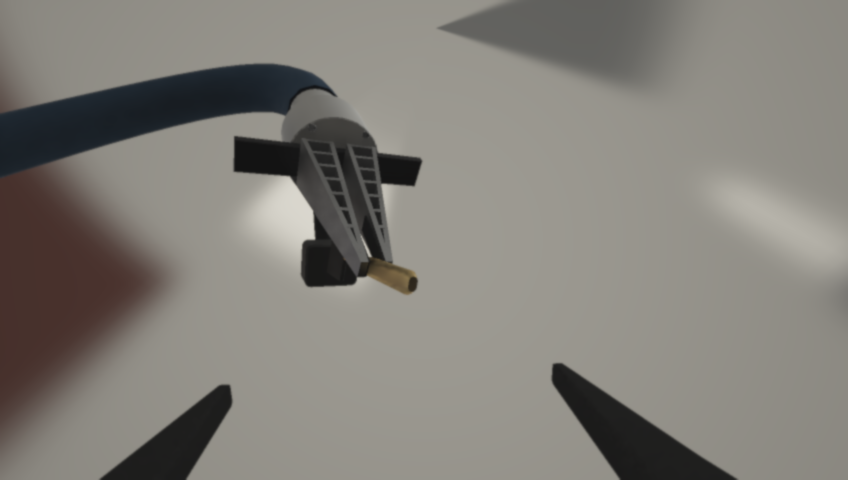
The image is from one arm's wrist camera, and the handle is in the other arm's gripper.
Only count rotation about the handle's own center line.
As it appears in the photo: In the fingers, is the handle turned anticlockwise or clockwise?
clockwise
